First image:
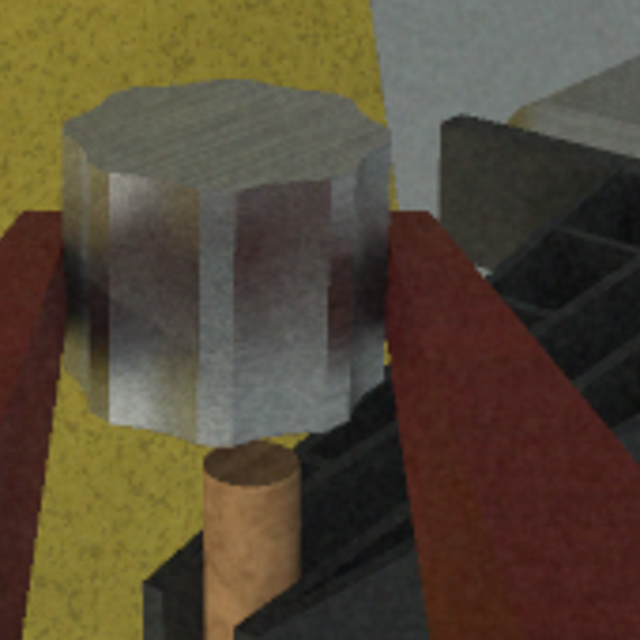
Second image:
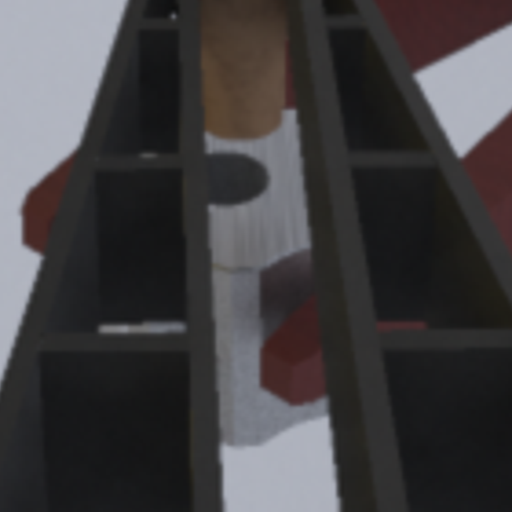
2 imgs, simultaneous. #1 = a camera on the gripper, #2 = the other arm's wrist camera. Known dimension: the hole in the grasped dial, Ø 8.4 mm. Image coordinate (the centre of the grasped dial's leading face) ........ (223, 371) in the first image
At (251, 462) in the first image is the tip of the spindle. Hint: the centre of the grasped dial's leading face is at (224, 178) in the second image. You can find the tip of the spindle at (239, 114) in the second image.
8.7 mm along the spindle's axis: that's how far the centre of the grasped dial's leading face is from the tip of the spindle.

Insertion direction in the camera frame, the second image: [-0.02, -0.87, -0.50]
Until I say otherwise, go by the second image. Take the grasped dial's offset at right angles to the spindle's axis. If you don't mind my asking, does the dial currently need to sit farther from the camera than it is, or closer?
closer
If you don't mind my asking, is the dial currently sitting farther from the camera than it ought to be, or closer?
farther
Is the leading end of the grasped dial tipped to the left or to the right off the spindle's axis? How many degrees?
Left, 1°
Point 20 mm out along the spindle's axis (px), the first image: (248, 240)
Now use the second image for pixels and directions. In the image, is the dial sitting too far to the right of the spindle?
No
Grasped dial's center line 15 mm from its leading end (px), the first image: (225, 201)
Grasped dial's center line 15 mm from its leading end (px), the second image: (227, 302)
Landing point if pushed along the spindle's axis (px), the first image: (225, 467)
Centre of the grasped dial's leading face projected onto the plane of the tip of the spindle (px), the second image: (225, 101)
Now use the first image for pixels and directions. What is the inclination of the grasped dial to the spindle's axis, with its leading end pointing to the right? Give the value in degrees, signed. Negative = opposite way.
-1
